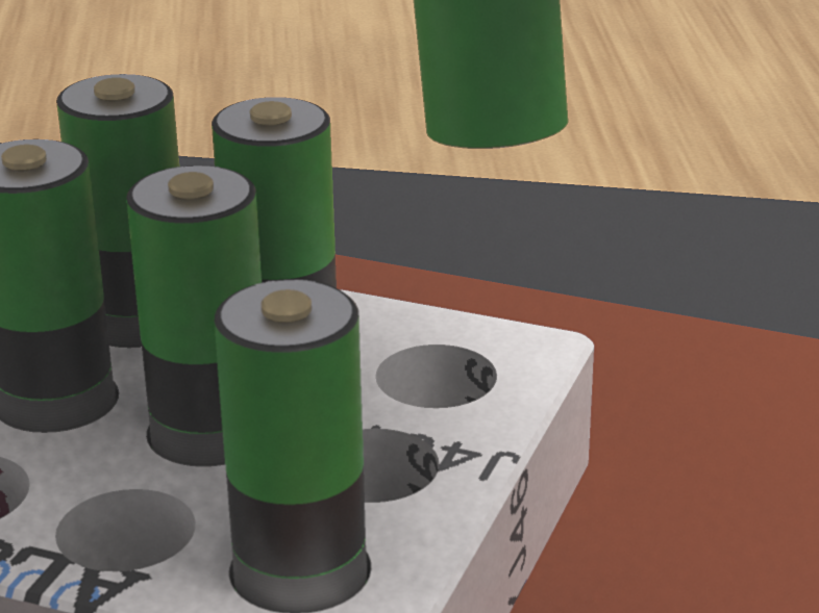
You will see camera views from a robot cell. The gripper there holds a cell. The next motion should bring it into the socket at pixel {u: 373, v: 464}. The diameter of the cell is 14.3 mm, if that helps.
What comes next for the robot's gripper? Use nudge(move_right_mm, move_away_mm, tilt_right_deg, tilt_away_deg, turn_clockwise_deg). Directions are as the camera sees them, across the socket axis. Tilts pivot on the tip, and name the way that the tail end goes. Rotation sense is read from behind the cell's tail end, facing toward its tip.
nudge(-13.6, 8.3, 5, -8, 0)
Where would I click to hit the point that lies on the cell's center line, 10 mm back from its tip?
(489, 31)
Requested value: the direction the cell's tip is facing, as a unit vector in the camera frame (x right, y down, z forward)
[0.09, 0.91, 0.40]
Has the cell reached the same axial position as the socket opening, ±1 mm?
no
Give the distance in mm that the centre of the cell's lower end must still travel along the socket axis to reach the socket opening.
46.3 mm
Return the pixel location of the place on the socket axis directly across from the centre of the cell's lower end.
(364, 97)
